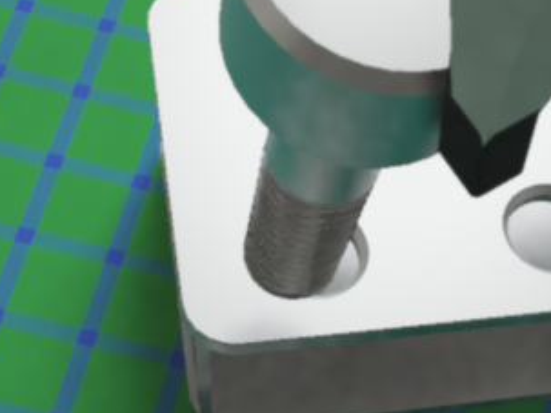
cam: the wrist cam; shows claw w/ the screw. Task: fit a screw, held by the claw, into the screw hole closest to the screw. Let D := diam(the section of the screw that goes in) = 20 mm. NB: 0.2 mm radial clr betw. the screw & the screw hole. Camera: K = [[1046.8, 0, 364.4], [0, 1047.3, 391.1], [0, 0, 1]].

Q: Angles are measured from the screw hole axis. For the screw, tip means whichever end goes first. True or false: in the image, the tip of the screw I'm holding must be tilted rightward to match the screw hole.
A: True

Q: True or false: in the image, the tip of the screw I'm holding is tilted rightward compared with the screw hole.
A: False

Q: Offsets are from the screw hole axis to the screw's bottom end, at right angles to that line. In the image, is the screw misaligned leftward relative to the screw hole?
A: Yes

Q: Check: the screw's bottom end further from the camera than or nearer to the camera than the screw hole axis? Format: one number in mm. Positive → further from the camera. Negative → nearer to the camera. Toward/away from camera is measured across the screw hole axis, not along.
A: -11.5

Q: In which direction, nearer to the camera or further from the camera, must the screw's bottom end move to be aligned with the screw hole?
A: further

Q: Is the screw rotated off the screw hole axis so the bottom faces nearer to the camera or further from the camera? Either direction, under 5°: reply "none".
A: further

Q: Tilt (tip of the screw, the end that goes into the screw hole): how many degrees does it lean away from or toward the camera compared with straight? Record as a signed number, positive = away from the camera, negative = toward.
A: 6°

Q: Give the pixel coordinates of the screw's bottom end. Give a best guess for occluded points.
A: (290, 256)

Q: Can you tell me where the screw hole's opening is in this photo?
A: (314, 249)

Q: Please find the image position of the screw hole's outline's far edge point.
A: (320, 210)

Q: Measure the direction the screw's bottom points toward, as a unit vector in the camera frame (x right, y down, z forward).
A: [-0.19, 0.26, 0.95]

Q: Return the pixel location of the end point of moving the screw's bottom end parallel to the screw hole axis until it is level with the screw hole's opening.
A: (285, 292)

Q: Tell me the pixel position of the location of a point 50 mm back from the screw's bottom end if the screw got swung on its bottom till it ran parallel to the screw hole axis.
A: (307, 99)
